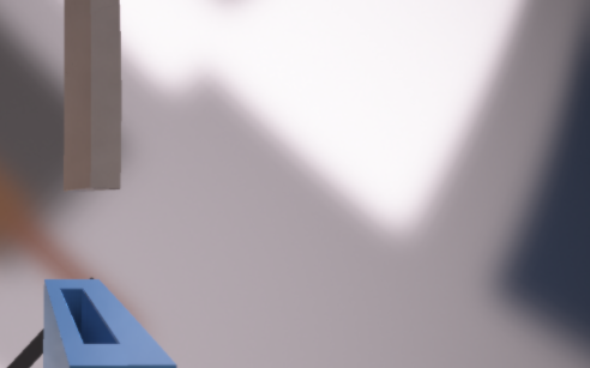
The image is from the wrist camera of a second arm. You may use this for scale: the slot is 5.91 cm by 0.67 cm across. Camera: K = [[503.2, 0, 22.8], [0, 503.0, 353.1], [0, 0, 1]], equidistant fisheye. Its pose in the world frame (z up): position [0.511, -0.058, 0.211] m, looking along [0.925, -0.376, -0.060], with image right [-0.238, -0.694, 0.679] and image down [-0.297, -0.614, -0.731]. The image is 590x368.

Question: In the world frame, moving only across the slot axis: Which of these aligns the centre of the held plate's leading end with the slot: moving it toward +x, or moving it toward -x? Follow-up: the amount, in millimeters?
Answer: +x, 0.3 mm

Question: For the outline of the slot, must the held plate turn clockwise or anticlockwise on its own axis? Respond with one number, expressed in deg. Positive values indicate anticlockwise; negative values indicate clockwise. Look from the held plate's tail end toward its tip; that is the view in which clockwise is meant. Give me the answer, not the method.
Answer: 0

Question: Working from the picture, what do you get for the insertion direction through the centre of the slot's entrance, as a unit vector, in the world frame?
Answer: [0.00, -0.70, -0.71]

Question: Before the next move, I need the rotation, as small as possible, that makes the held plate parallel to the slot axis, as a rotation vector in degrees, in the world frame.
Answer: [0, 0, 0]

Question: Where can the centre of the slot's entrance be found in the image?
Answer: (83, 309)

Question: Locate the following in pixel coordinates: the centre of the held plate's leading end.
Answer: (85, 190)

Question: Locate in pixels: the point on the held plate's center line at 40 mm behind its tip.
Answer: (85, 32)

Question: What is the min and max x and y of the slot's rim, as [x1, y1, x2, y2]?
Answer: [60, 288, 118, 343]

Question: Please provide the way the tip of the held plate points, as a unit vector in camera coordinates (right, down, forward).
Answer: [0.00, 0.95, 0.31]

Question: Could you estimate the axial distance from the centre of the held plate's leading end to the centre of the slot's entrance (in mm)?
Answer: 29.7 mm

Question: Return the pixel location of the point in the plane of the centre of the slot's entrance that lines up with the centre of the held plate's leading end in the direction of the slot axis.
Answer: (82, 310)

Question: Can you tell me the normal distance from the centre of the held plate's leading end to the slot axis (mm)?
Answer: 0.3 mm
